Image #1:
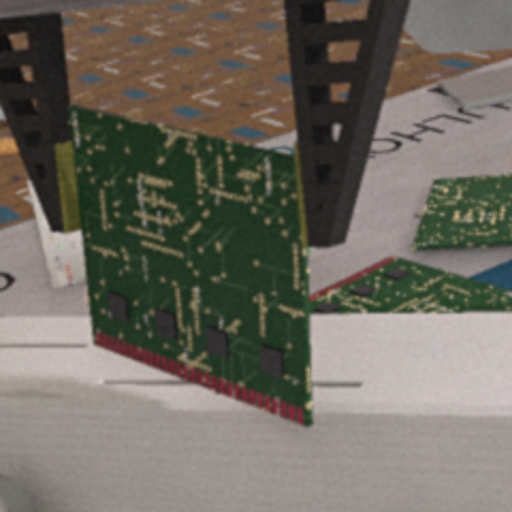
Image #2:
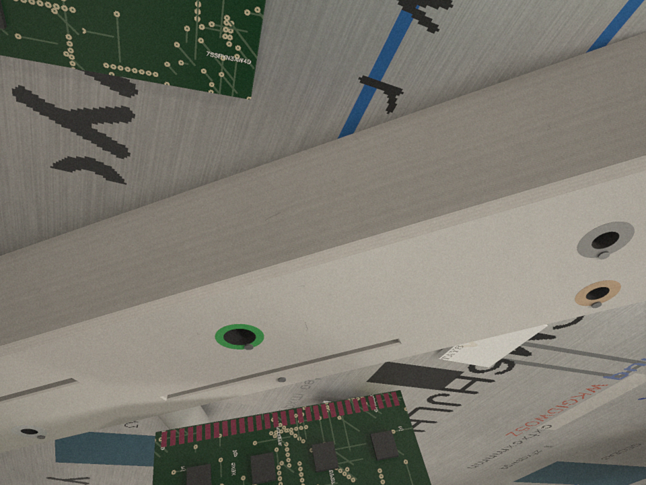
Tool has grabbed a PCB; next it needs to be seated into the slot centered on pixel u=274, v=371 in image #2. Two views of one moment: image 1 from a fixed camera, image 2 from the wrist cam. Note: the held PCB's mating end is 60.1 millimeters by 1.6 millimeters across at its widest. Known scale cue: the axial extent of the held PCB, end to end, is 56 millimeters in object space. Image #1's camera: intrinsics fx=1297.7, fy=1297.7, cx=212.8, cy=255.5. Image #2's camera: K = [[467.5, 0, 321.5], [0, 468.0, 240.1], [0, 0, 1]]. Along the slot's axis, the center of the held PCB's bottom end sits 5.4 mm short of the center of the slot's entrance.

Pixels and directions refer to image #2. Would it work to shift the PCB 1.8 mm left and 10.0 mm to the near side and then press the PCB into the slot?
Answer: Not yet. Swing the PCB's back end 6 degrees left and 3 degrees to the far side, pivoting on its leading end. Roll it 22 degrees counterclockwise, as seen from its back end. Then make that move, and slide it straight in.
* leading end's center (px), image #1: [196, 382]
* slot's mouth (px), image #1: [225, 382]
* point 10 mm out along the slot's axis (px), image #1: [218, 341]
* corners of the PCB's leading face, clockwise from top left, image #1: [96, 346], [101, 344], [309, 423], [304, 427]
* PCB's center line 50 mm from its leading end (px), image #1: [180, 160]
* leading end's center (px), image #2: [282, 411]
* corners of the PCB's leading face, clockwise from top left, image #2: [159, 430], [396, 390], [395, 393], [161, 433]
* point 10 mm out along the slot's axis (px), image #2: [274, 413]
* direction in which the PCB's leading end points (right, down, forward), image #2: [-0.19, -0.70, 0.69]
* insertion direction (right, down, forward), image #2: [-0.07, -0.74, 0.67]
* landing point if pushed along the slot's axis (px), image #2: [282, 390]
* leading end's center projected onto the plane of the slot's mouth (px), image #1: [200, 405]
